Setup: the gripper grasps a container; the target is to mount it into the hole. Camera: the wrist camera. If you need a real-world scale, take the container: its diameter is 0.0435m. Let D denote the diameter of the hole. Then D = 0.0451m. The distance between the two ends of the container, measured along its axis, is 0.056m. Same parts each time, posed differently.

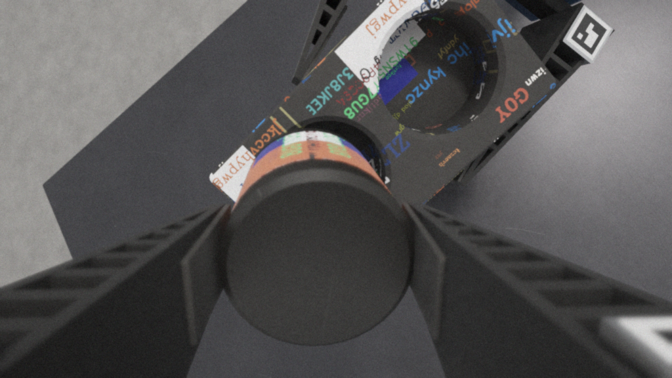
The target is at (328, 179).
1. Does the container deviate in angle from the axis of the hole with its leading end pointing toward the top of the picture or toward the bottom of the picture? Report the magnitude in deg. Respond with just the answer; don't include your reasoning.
Up, 3°

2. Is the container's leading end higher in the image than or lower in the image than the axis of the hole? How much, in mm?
Higher, 0.4 mm

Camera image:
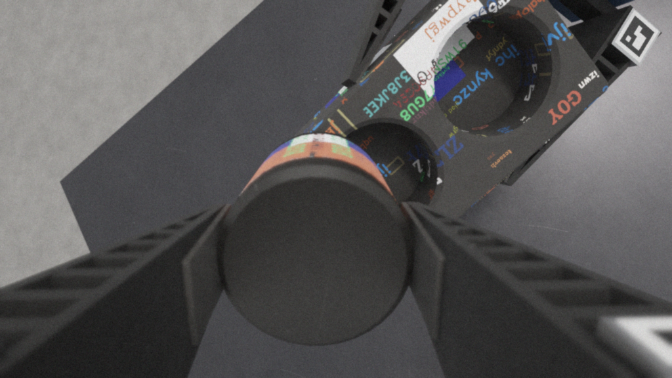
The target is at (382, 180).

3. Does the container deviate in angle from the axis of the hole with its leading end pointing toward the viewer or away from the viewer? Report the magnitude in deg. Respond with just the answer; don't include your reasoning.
0°

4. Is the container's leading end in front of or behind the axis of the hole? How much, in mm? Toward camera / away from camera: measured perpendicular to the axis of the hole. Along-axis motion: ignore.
In front, 7.3 mm

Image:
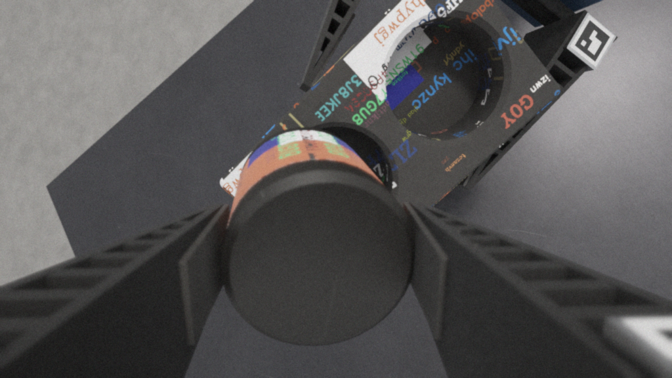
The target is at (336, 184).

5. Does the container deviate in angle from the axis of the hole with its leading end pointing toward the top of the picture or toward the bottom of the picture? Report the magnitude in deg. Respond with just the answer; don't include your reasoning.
Up, 4°

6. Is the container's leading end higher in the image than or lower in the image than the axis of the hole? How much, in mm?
Higher, 3.4 mm

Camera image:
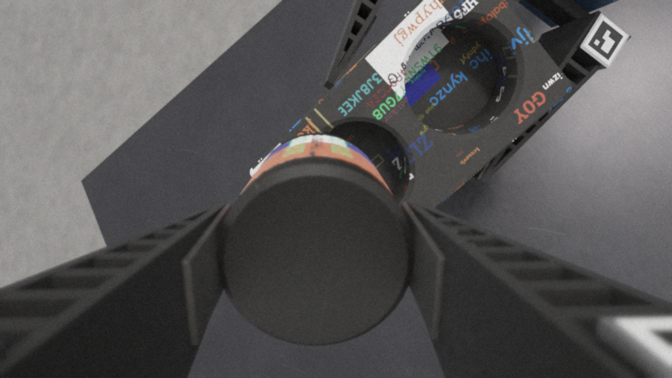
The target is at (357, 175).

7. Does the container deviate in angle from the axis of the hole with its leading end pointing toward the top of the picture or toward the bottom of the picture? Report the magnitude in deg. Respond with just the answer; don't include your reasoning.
0°

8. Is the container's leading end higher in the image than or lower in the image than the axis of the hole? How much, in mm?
Higher, 0.2 mm

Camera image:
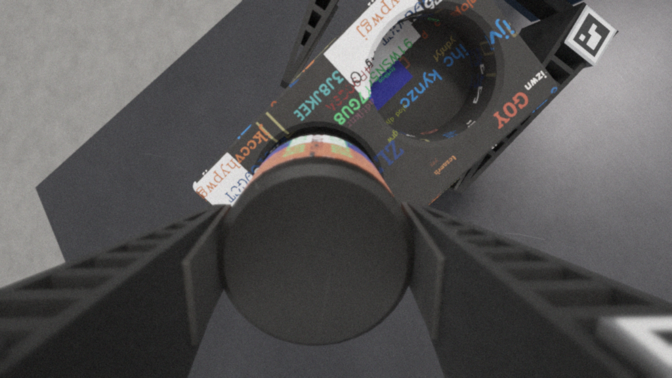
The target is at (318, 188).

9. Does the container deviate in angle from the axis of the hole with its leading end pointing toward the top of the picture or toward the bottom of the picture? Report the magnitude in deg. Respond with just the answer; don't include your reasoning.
0°

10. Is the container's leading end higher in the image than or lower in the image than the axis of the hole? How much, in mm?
0.0 mm

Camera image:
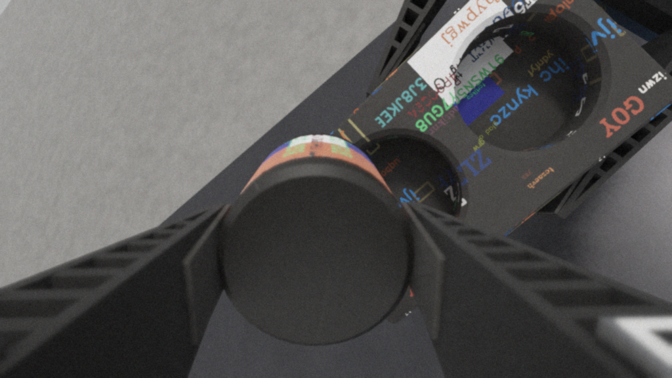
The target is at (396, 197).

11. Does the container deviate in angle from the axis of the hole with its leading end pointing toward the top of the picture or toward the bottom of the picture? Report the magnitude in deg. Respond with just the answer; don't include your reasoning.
Up, 10°

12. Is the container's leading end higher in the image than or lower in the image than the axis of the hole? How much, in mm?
Higher, 1.5 mm

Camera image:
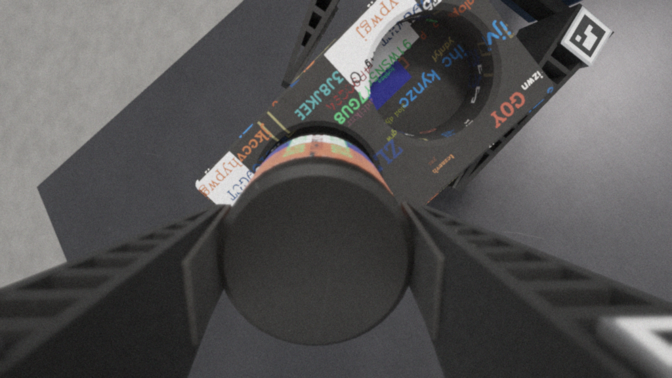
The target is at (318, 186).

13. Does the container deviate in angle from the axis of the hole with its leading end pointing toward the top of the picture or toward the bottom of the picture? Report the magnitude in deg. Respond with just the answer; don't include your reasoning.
0°

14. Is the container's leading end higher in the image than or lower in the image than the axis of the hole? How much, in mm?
0.0 mm

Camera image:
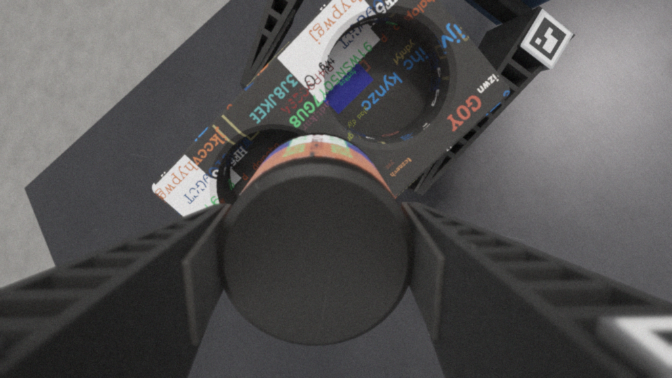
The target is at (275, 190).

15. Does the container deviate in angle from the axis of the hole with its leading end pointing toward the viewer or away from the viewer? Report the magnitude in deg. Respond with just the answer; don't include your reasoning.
0°

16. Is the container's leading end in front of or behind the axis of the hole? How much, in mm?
In front, 4.8 mm
